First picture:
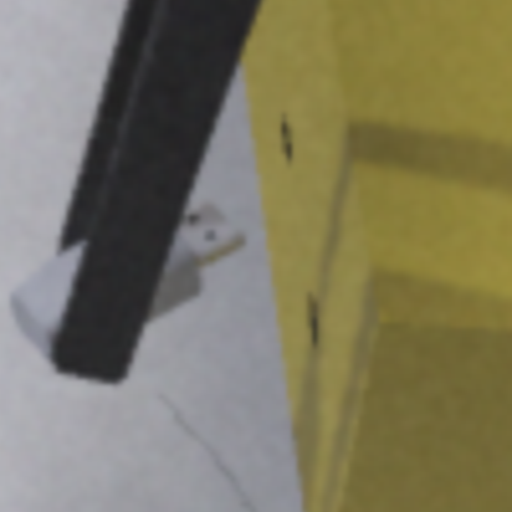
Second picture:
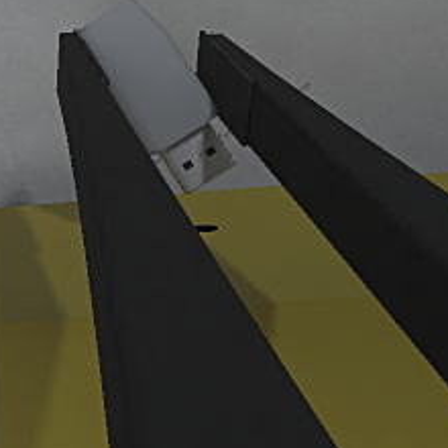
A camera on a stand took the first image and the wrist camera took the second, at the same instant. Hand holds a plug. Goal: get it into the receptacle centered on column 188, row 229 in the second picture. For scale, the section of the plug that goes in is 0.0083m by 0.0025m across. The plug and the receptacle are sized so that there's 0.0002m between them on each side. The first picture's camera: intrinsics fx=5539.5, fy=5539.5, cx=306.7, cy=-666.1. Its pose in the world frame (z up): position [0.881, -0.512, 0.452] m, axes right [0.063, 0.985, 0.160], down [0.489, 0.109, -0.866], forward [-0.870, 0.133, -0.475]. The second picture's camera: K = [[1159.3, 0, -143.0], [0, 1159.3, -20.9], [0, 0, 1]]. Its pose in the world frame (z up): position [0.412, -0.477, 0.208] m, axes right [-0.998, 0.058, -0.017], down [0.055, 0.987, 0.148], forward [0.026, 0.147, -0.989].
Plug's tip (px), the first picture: (227, 222)
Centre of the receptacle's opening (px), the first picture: (313, 320)
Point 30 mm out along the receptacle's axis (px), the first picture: (61, 303)
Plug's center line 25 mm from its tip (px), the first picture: (44, 320)
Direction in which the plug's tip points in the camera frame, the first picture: [0.84, -0.39, 0.39]
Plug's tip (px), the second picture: (211, 179)
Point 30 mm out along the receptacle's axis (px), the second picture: (178, 34)
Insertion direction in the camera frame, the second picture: [0.09, 0.99, 0.15]
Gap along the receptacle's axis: 1.24 cm
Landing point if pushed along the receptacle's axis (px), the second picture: (215, 264)
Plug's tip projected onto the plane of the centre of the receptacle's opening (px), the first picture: (331, 229)
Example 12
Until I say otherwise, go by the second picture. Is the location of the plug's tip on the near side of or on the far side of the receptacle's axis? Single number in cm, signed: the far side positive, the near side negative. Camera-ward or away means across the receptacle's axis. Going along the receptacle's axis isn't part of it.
-1.29
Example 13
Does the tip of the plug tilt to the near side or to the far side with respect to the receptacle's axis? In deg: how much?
Near side, 11 deg
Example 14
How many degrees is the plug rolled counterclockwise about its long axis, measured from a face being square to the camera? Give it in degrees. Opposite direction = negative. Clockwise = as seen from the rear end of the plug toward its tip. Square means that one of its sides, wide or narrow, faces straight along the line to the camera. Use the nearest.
9
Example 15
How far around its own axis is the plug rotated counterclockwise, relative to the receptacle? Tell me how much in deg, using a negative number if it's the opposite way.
1
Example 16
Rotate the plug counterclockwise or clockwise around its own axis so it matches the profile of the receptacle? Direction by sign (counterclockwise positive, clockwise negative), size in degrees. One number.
-1
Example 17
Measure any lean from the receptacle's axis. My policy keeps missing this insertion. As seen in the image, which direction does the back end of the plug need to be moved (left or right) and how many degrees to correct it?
Right, 30 degrees
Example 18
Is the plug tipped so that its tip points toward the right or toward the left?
Its tip points toward the right.
